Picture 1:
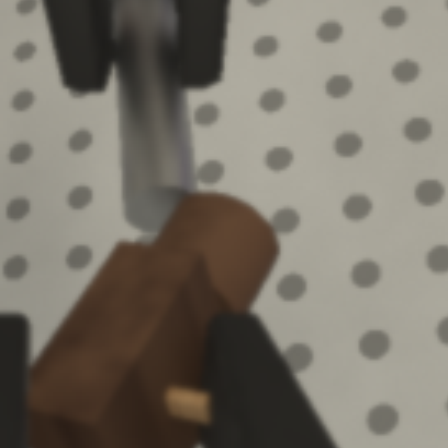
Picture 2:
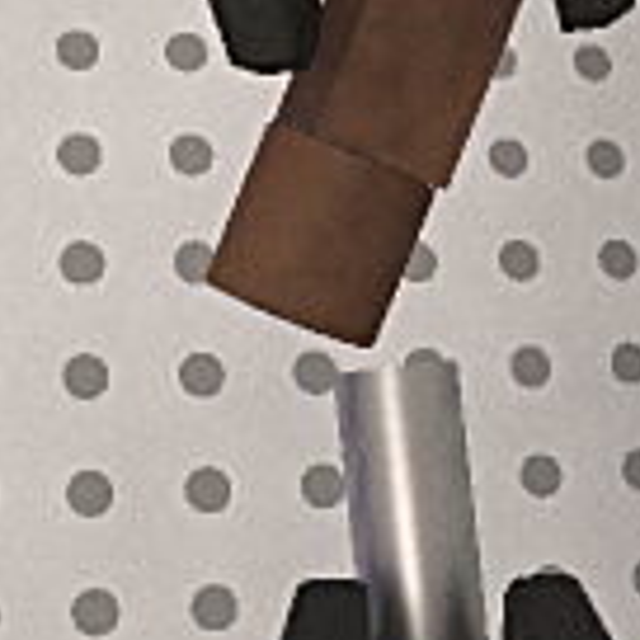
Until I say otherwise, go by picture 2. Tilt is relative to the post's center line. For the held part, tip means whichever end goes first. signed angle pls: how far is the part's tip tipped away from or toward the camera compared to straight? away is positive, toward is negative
+7°

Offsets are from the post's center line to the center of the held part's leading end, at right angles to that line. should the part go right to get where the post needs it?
yes

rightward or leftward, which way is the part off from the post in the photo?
leftward

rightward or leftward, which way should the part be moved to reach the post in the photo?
rightward

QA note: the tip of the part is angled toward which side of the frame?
Left

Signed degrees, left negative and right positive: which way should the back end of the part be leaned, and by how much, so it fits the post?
-29°
